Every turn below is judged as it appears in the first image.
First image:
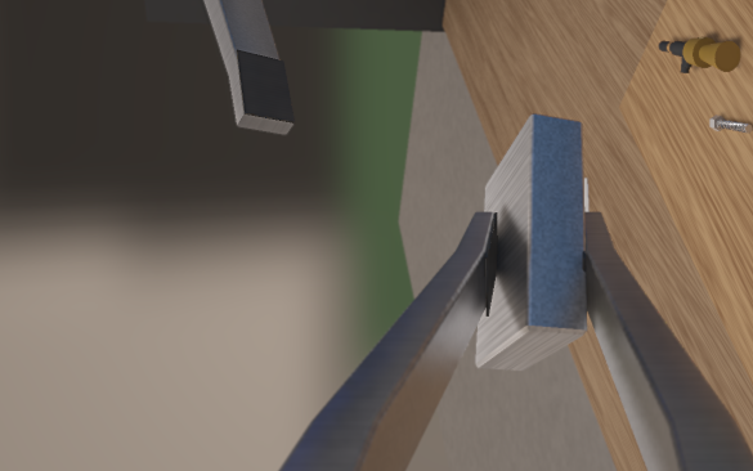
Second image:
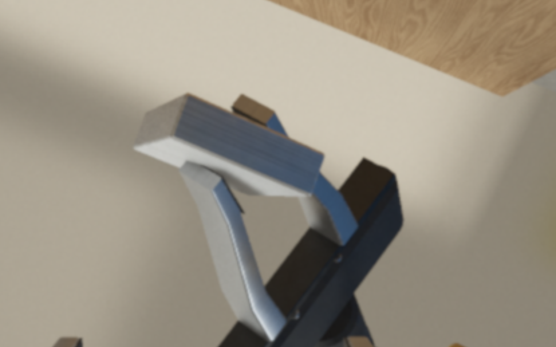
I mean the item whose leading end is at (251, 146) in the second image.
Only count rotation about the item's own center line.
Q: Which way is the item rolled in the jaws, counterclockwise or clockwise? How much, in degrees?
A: Clockwise, 19°
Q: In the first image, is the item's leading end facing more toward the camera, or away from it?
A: Away
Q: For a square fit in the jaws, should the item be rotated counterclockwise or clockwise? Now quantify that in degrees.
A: Counterclockwise, 19°
